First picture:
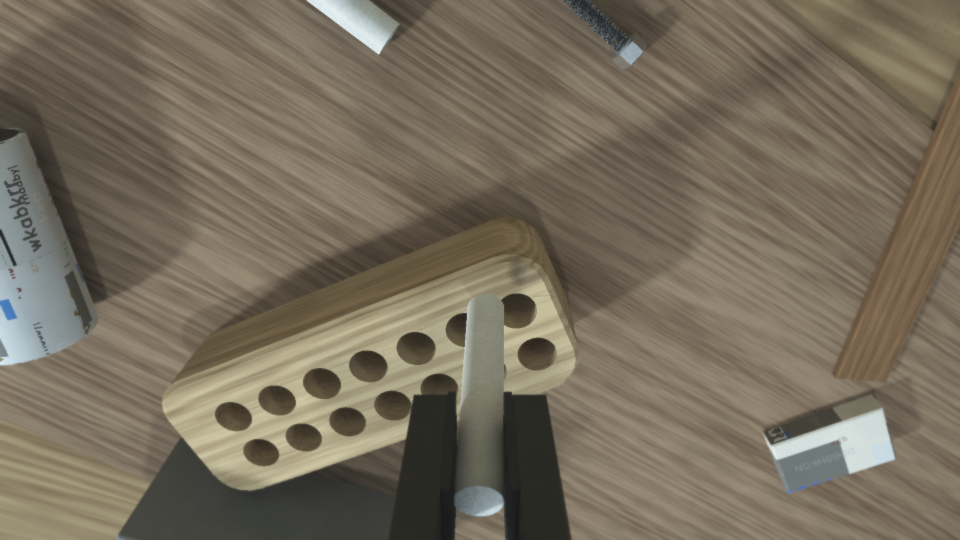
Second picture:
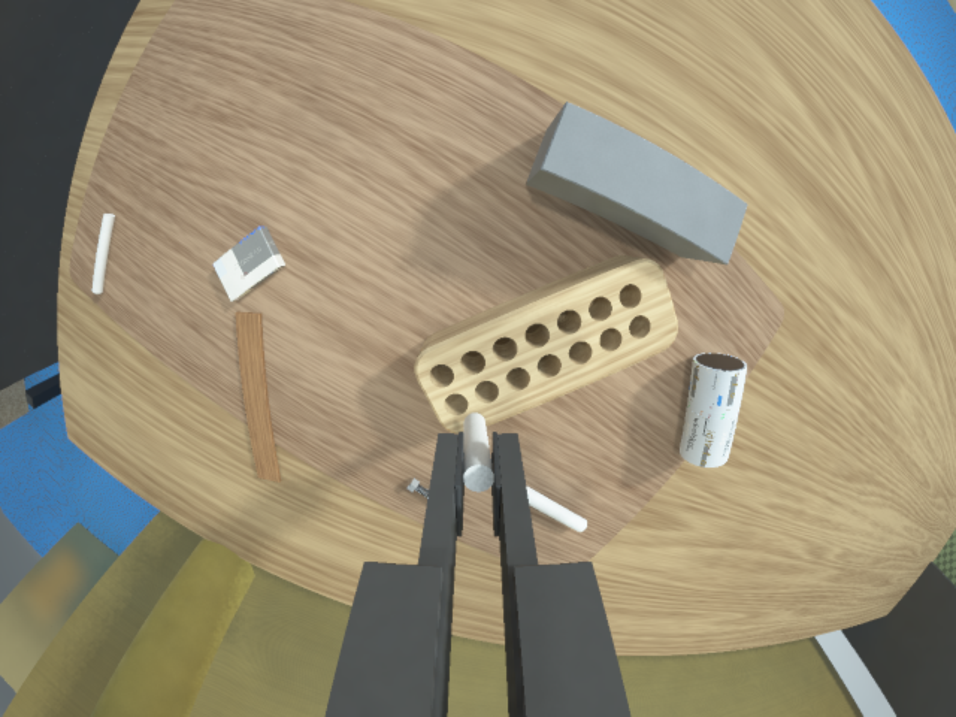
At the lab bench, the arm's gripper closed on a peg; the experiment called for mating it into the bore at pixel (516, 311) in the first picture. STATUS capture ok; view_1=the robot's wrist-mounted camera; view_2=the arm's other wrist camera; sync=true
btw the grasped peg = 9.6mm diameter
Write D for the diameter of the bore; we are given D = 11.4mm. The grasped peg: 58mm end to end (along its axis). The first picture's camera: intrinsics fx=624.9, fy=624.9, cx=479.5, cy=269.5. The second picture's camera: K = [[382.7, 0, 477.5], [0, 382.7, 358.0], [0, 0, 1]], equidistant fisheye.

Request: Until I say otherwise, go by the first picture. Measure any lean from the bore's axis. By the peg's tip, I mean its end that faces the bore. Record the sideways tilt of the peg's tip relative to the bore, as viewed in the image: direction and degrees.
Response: Right, 2°
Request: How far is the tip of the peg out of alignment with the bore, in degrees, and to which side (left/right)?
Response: 2 degrees, right
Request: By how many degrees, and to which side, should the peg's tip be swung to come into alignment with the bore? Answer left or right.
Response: 2 degrees, left
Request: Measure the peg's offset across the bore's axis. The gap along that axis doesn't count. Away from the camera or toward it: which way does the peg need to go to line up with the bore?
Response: away
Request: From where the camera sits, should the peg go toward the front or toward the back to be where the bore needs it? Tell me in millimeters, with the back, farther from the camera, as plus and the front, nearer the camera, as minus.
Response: +6.0 mm
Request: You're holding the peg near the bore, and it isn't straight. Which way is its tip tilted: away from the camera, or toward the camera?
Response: toward
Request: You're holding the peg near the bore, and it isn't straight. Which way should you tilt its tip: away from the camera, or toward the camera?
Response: away
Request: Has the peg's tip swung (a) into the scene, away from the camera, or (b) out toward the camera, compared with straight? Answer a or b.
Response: b
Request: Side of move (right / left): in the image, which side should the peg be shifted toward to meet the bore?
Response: Right
